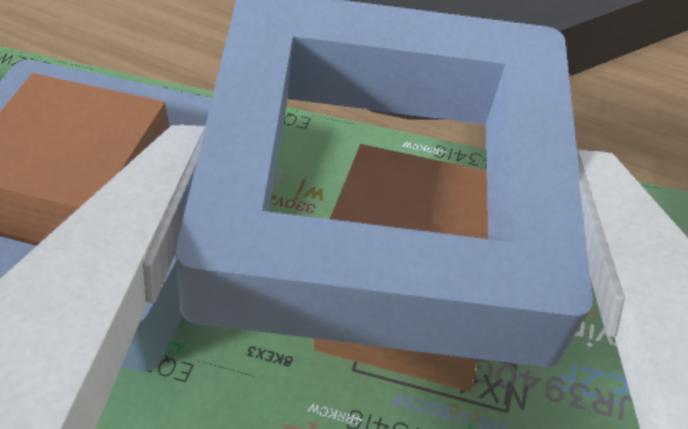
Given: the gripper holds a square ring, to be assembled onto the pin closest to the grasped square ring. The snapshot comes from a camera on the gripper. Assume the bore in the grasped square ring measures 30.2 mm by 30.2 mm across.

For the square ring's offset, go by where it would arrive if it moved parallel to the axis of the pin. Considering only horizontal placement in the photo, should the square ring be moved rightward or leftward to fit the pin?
It should be moved rightward.

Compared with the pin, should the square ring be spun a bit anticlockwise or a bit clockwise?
clockwise

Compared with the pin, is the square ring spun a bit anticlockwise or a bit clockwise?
anticlockwise

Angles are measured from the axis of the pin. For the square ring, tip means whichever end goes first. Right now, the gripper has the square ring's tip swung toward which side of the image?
Left

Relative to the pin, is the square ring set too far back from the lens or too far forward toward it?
Too far forward toward the lens, 1.2 mm.

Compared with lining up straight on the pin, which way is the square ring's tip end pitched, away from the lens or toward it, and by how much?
Away from the lens, 4°
